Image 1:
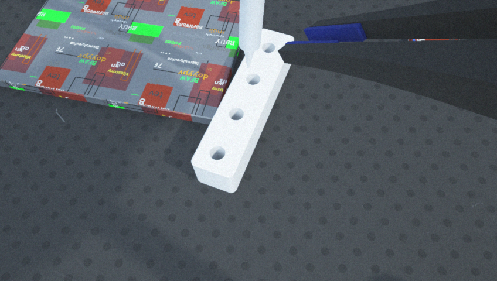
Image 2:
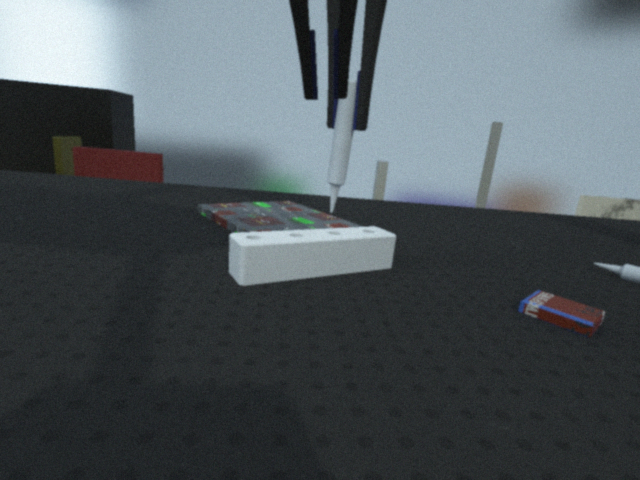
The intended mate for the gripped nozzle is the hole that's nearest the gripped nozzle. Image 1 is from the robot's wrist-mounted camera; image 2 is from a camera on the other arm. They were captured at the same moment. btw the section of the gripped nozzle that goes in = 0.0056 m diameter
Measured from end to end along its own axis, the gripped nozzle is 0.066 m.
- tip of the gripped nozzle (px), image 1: [248, 67]
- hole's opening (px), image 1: [253, 79]
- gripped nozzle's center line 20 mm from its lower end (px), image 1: [250, 37]
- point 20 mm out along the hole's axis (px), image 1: [252, 52]
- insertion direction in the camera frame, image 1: [0.03, 0.49, 0.87]
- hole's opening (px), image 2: [334, 233]
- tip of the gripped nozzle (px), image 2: [331, 212]
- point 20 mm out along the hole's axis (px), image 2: [338, 196]
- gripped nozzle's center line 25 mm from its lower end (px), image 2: [338, 165]
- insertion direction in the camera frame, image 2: [-0.09, 0.96, 0.27]
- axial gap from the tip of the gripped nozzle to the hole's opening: 11.3 mm
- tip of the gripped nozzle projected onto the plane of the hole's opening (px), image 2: [329, 232]
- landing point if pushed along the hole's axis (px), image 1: [249, 81]
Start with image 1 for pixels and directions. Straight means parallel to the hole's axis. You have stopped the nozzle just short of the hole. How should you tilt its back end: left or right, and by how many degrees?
Left, 4°
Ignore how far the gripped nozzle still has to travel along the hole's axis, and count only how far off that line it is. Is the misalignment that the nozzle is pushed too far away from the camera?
No
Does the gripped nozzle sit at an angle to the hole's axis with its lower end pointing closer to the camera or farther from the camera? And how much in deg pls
0°
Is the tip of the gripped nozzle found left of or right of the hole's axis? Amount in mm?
2.2 mm left
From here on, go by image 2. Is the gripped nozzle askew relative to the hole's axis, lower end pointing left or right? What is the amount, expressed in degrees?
3° left
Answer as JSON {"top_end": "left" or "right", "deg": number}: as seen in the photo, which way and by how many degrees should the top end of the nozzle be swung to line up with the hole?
{"top_end": "left", "deg": 3}
